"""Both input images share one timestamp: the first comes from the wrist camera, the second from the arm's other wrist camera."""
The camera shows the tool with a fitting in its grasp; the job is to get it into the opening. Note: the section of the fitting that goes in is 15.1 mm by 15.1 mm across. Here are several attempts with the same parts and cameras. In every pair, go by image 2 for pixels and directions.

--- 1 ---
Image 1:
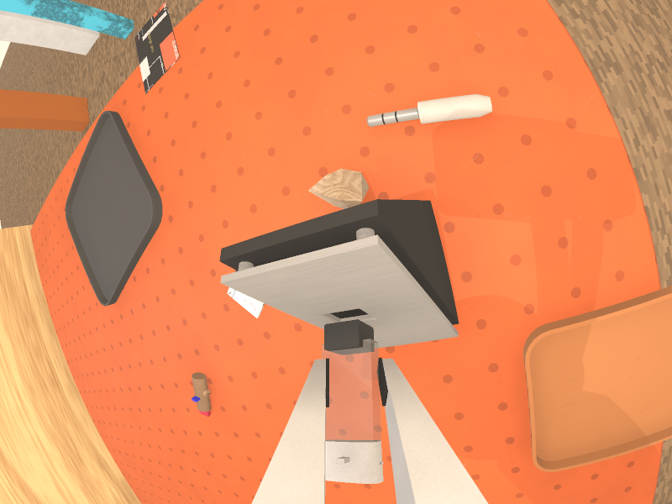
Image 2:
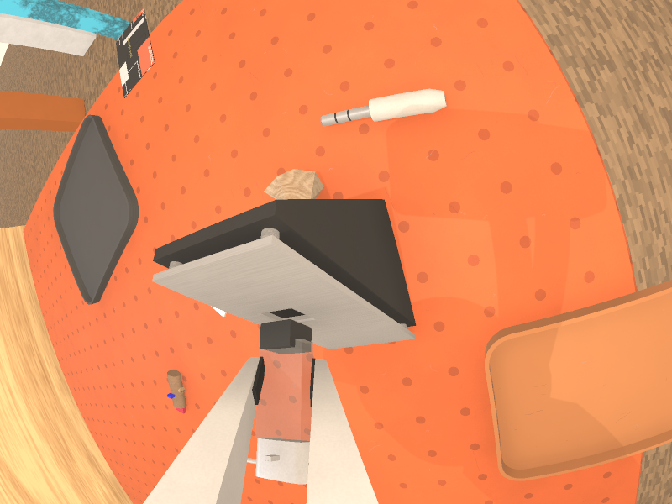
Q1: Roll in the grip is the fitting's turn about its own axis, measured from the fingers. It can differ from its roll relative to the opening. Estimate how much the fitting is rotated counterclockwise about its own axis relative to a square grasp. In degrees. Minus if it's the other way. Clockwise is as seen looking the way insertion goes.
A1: +30
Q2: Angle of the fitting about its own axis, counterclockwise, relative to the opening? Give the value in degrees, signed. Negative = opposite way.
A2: 0
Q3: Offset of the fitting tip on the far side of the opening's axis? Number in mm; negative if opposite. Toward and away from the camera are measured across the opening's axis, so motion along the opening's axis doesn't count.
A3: -0.2
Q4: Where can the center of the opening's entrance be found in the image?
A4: [286, 316]
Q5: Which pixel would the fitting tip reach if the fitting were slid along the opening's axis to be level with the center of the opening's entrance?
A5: [286, 316]

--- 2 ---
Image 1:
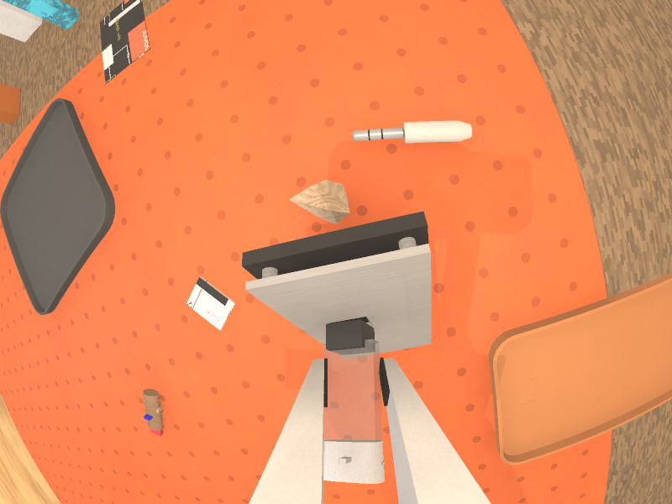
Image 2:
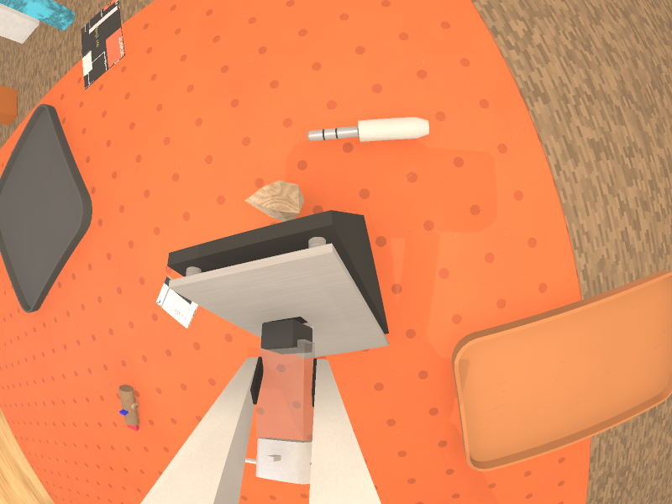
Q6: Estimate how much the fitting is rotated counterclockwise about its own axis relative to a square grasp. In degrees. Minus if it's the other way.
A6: +27
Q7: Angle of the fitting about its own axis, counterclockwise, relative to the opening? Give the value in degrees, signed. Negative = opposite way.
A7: +10
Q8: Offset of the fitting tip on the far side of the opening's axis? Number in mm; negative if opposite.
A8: -3.2
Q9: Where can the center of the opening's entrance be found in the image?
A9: [288, 325]
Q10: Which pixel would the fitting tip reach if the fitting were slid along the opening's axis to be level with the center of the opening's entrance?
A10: [287, 323]

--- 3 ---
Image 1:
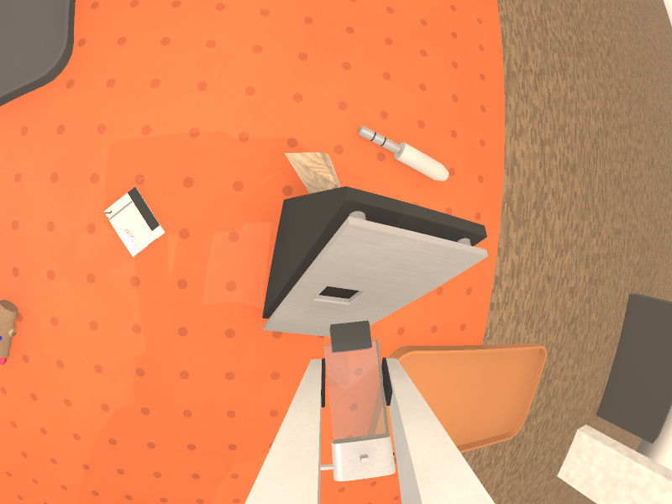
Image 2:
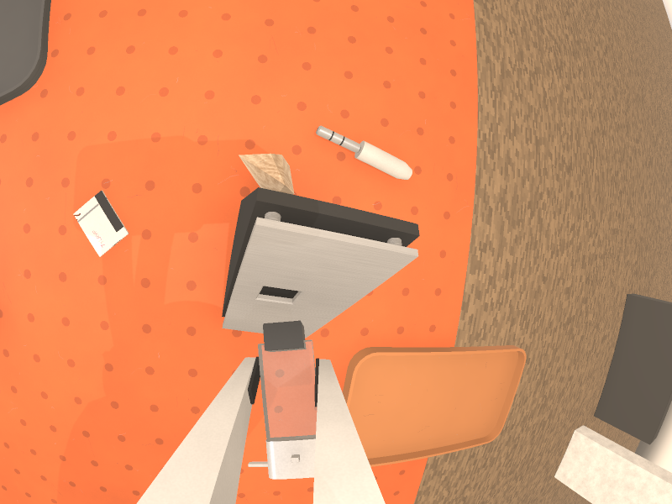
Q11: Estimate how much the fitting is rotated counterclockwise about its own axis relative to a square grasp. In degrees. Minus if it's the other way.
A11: 0
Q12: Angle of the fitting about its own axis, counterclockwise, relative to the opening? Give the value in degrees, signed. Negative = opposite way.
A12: +21
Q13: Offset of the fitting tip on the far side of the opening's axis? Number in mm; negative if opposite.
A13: -3.7
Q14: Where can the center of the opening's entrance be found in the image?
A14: [278, 295]
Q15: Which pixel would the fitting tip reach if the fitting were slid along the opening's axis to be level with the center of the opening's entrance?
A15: [285, 293]

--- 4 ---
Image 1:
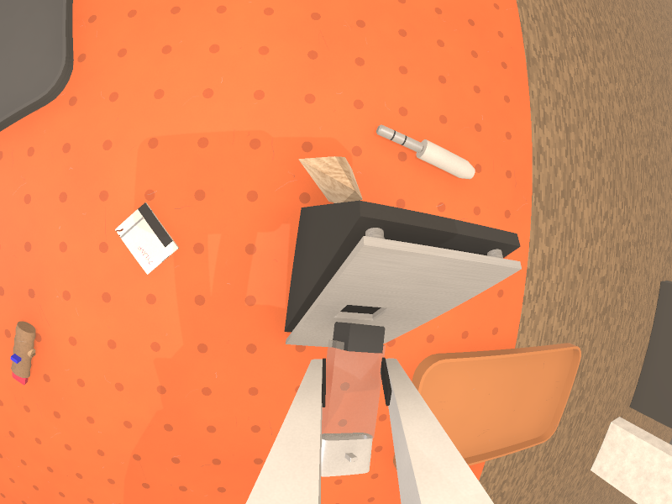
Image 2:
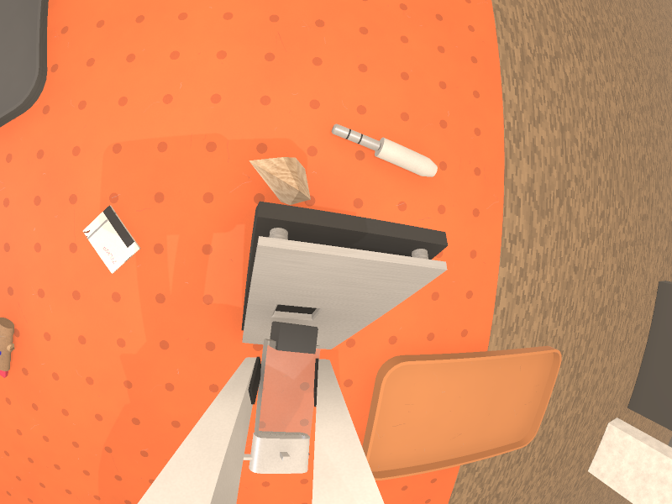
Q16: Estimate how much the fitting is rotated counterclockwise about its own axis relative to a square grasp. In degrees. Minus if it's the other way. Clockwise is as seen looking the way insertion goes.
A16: -22
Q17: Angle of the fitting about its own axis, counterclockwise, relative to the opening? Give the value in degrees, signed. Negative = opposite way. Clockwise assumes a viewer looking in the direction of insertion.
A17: -7
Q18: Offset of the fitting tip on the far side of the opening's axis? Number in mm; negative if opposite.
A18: +2.3
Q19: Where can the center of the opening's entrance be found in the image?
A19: [296, 313]
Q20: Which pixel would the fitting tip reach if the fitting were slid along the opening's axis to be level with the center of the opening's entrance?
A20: [294, 314]

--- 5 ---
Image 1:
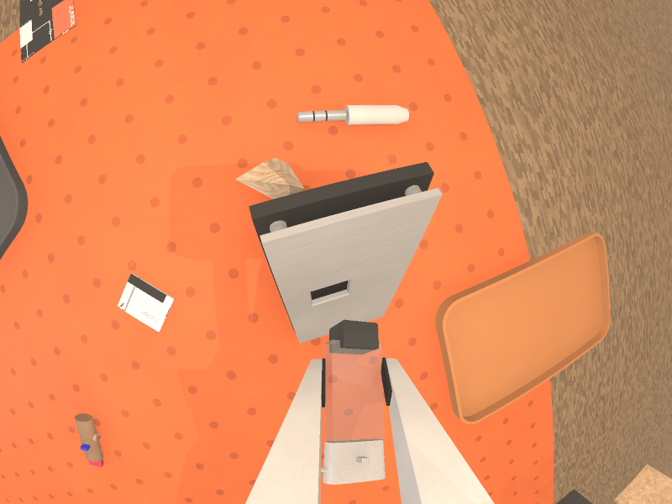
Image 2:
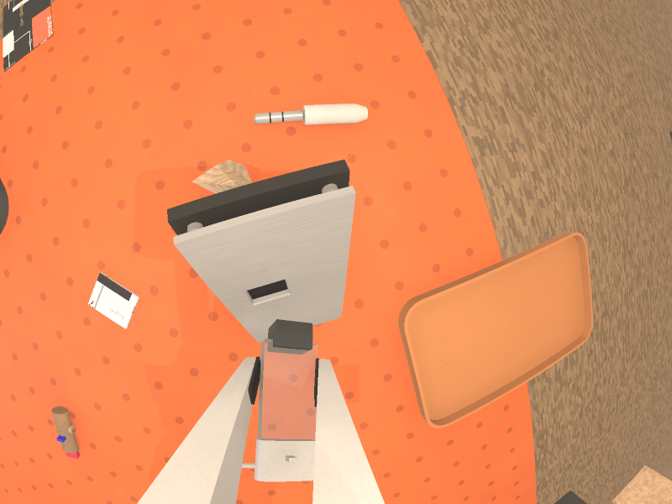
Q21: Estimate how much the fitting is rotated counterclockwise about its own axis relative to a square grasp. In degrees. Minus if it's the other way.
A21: -21
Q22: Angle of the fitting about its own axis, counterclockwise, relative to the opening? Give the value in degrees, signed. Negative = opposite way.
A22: -21
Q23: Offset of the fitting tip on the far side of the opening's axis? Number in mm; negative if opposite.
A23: +3.9
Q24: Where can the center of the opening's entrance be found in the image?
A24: [268, 293]
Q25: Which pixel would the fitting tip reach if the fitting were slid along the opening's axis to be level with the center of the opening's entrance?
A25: [280, 293]
